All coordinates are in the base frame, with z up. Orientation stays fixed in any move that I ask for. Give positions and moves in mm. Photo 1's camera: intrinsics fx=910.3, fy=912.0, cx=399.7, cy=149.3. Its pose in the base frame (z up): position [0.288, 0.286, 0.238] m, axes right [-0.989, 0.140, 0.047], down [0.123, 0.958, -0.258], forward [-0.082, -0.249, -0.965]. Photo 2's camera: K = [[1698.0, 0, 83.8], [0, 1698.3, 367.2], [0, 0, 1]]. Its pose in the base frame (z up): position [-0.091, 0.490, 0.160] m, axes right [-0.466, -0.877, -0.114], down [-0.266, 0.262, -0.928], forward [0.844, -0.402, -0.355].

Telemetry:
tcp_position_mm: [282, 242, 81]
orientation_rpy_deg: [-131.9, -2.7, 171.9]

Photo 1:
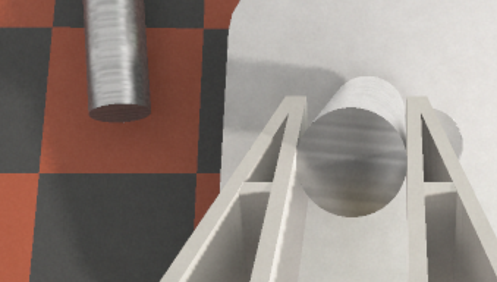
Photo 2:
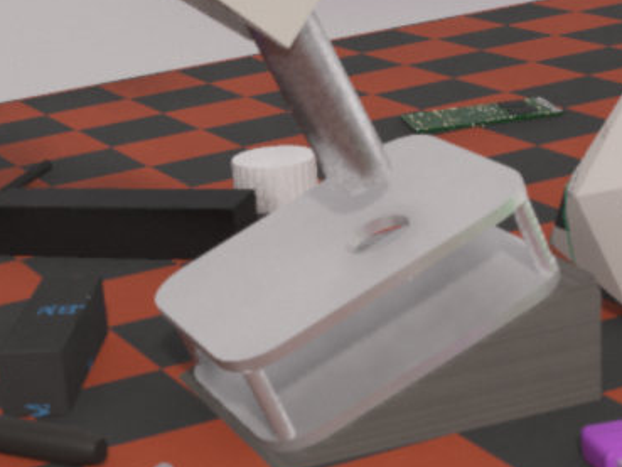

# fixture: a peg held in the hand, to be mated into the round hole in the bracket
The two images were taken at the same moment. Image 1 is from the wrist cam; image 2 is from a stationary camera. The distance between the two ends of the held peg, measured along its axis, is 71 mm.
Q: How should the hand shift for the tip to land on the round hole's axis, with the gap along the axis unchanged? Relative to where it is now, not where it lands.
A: [-13, 10, -3]
